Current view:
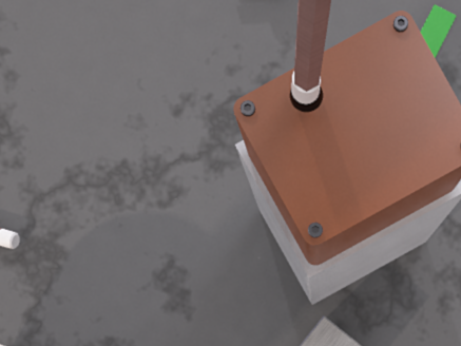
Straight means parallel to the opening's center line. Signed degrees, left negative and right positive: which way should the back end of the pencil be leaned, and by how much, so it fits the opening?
-4°

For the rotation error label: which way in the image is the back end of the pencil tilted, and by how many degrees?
Right, 4°

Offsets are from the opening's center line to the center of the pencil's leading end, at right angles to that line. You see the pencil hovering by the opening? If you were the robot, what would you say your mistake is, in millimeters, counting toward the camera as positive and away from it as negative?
-1.5 mm
